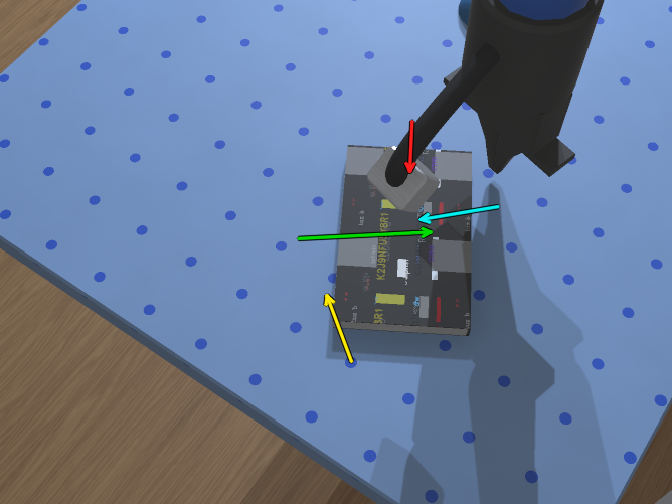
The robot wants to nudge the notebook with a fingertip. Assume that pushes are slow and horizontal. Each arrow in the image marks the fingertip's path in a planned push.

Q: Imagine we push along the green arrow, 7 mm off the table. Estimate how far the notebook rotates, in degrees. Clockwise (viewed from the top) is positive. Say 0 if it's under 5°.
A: 0
